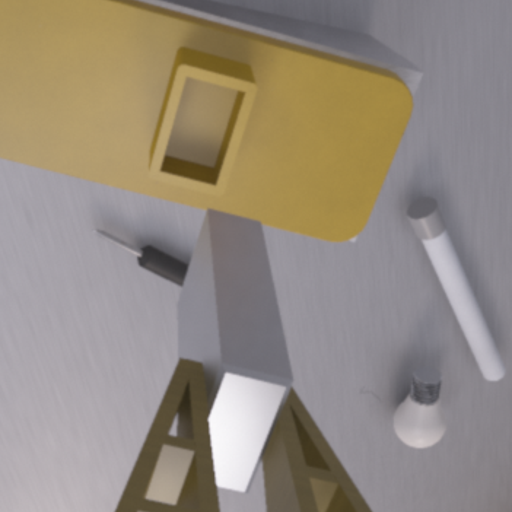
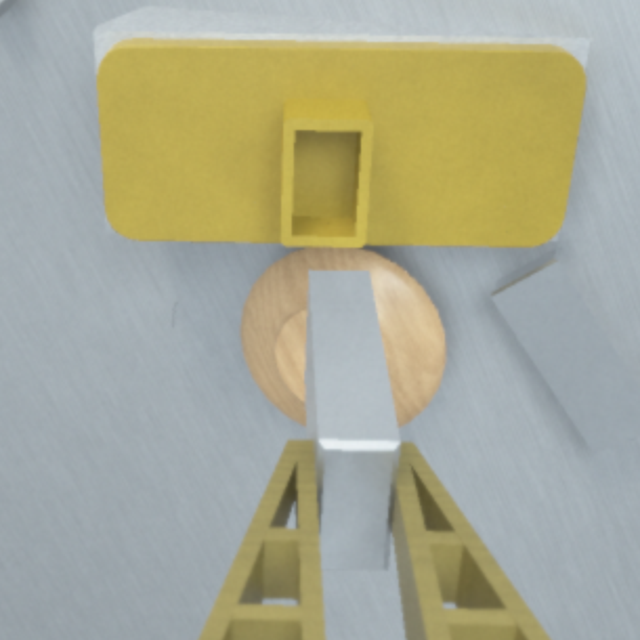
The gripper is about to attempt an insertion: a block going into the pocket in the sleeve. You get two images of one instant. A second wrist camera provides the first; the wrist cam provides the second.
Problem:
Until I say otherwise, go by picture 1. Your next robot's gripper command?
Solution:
It's lined up and straight, so push it straight in.
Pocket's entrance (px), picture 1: (201, 132)
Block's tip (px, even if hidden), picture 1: (218, 261)
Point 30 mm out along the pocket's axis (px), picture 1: (205, 170)
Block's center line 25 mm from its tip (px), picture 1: (223, 319)
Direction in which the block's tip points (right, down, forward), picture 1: [0.02, -0.51, 0.86]
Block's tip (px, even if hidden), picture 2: (335, 323)
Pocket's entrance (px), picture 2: (325, 185)
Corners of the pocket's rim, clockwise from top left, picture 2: (294, 130), (361, 131), (355, 237), (291, 236)
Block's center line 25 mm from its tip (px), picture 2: (342, 386)
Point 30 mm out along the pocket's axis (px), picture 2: (330, 225)
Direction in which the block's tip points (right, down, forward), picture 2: [0.02, -0.51, 0.86]
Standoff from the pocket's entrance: 83.3 mm
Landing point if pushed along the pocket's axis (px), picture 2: (321, 184)
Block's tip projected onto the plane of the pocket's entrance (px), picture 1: (205, 133)
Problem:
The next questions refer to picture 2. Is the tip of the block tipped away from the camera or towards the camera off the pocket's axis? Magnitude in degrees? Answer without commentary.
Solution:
0.0°
